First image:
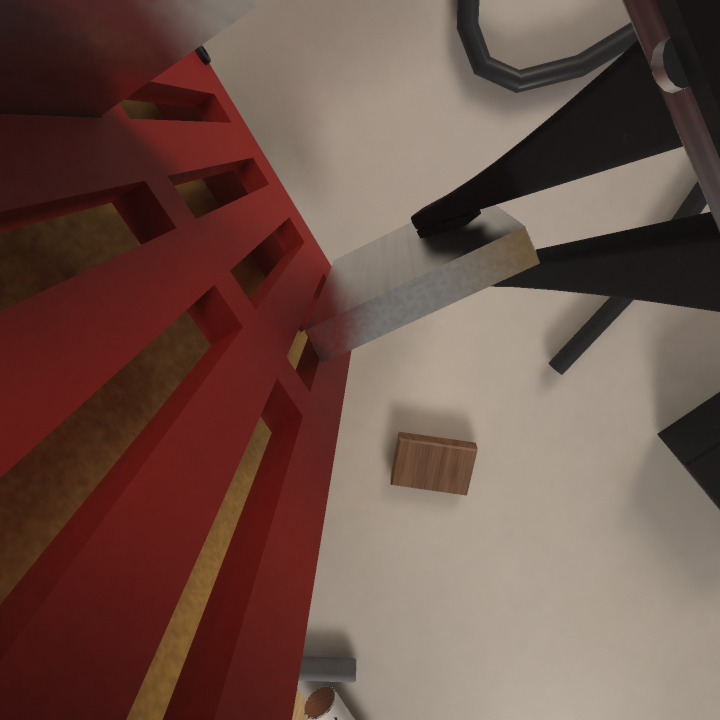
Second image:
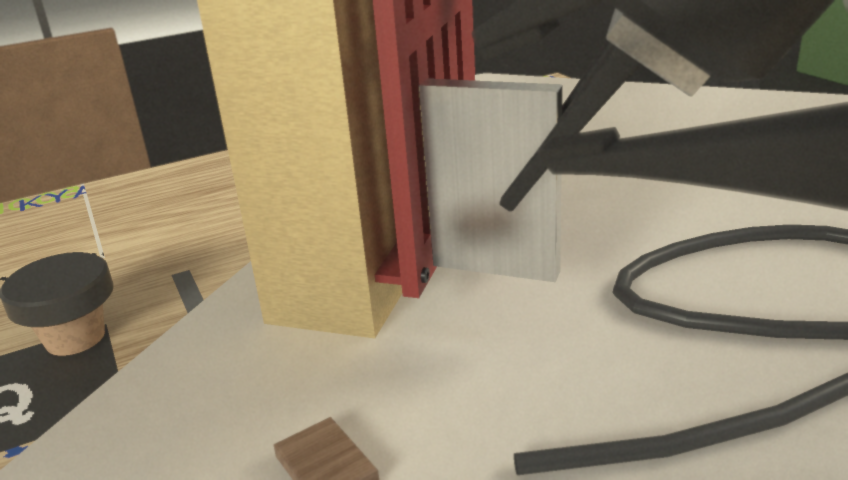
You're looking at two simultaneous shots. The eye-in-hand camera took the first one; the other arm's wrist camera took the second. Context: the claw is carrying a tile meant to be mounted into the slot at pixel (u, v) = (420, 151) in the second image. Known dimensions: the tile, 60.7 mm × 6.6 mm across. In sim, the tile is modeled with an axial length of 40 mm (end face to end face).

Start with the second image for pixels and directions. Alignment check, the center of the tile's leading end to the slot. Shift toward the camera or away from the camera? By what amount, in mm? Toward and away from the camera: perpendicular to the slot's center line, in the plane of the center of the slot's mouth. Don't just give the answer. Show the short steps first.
The second image: leading end at [430, 176], slot at [420, 151]
The first image: leading end at [329, 301], slot at [318, 320]
Let g be the gap along the axis, d the offset away from the second image's camera, and s the offset downward in the second image
s ≈ 7.5 mm
In the second image it looks 3.3 mm out along the axis: 0.95 g + 0.31 d - 0.01 s = 3.3
In the first image it looks -2.4 mm across the axis (down is positive): -0.98 d + 0.22 s = -2.4
Solving: g = 2.2 mm, d = 4.1 mm
Answer: Toward, 4.1 mm
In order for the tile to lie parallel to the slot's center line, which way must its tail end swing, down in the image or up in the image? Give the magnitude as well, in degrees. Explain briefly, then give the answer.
Leading end at [430, 176]
30 mm back along its center line: [524, 185]
If it were straight, that would be at [525, 183]
The difference has a component of 2.3 px down in the image
At about 3.36 px/mm, that's 2.3 / 3.36 = 0.7 mm
Its tail end leans asin(0.7 / 30) = 1° that way, so its leading end points up in the image
Answer: Up, 1 degree
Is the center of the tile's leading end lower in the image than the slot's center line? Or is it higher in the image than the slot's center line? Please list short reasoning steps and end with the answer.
Leading end at [430, 176], slot at [420, 151]
Gap along the axis ≈ 2.2 mm
Pushed straight in, it lands at [423, 176]
Its miss has a component of 24.4 px down in the image
Scale that way ≈ 3.26 px/mm
Offset = 24.4 / 3.26 = 7.5 mm
Answer: Lower
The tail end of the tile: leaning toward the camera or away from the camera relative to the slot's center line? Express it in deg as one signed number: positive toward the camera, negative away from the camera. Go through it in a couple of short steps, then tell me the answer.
If it were straight, the tile would be seen about 73° from end-on
It's seen about 69° from end-on
Its tail end leans 73 - 69 = 4° toward the camera, so its leading end points away from the camera
Answer: +4
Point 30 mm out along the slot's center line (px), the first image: [446, 248]
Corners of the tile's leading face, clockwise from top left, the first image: [333, 260], [345, 282], [322, 363], [304, 331]
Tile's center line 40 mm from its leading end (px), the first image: [499, 219]
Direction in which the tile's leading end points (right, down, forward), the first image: [-0.89, 0.41, 0.19]
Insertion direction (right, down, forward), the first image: [-0.86, 0.46, 0.21]
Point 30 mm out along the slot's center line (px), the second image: [517, 157]
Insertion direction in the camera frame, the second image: [-0.95, -0.09, 0.30]
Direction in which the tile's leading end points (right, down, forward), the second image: [-0.93, -0.11, 0.35]
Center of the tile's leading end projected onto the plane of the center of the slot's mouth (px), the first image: [320, 306]
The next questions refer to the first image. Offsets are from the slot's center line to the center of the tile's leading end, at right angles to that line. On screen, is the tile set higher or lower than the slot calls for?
higher
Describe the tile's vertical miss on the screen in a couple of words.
Too far up
